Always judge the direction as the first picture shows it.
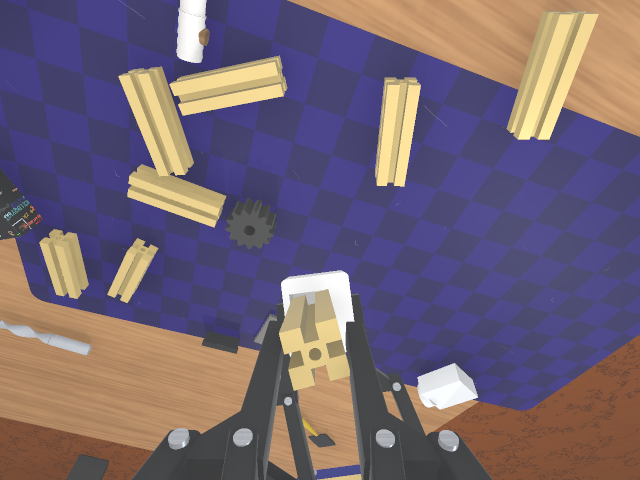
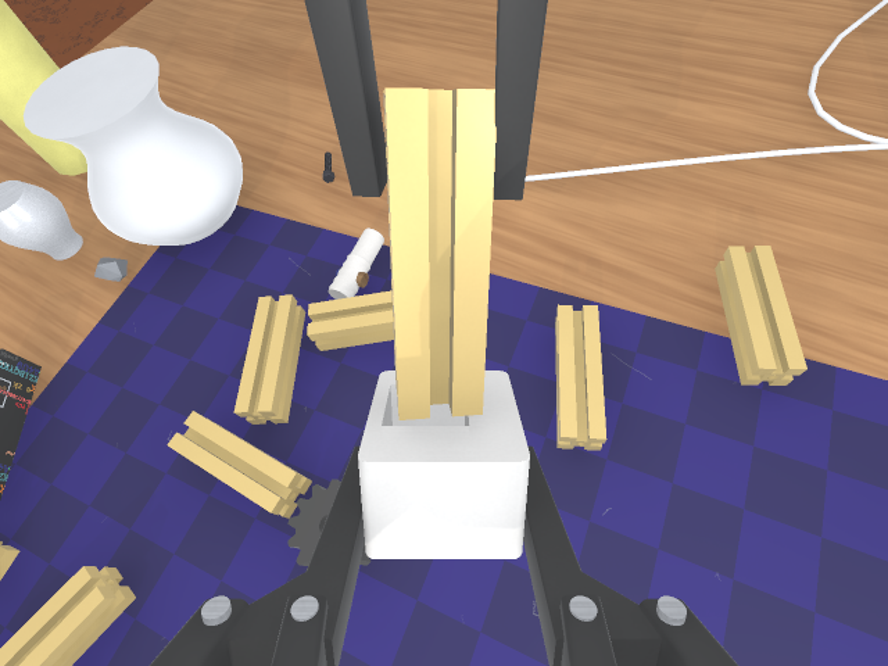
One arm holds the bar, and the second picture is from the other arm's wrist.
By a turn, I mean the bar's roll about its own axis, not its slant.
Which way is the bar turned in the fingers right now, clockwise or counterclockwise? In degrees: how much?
Counterclockwise, 15°
